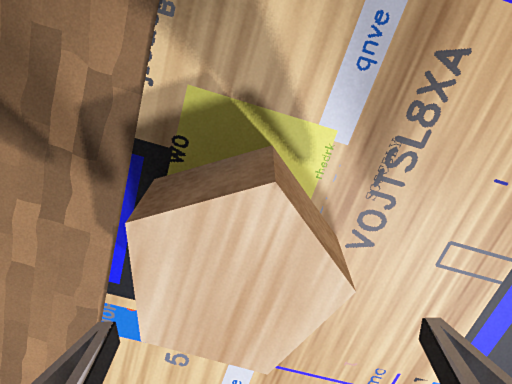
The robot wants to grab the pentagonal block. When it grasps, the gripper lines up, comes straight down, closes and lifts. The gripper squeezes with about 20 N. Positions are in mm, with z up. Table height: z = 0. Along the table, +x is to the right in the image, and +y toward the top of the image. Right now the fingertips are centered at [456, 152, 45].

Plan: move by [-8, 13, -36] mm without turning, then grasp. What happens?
It's held firmly, and lifts cleanly.

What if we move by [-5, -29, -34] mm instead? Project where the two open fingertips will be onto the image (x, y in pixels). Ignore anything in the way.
[147, 324] and [358, 321]
